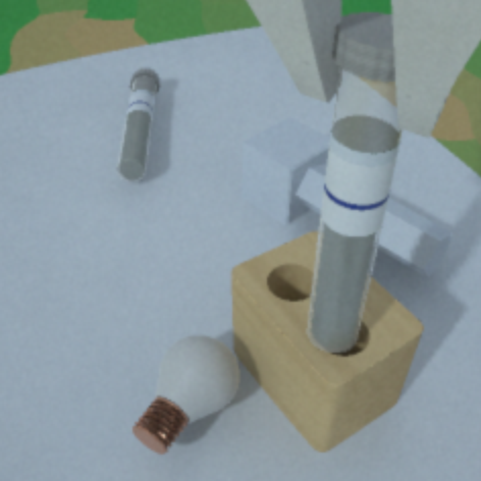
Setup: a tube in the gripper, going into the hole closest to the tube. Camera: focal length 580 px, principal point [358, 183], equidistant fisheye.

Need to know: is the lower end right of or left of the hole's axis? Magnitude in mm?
3 mm left
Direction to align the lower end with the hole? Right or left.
right
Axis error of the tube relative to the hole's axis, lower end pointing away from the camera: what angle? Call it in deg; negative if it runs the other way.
0
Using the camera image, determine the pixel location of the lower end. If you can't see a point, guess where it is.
[332, 334]
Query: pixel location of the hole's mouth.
[342, 334]
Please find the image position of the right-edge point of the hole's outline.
[369, 338]
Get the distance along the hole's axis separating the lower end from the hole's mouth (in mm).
2
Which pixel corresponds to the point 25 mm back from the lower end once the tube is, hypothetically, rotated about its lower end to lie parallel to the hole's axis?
[341, 278]
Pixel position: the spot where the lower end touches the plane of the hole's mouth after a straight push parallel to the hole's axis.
[331, 337]
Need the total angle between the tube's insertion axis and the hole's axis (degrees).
0
